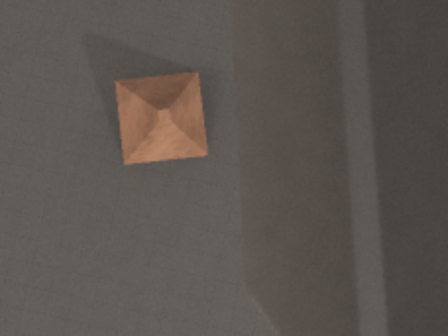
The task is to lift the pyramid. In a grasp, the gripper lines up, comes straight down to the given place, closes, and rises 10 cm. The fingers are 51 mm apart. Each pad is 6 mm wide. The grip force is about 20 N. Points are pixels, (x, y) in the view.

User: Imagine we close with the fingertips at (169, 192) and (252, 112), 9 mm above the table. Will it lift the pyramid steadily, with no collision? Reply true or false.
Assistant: false
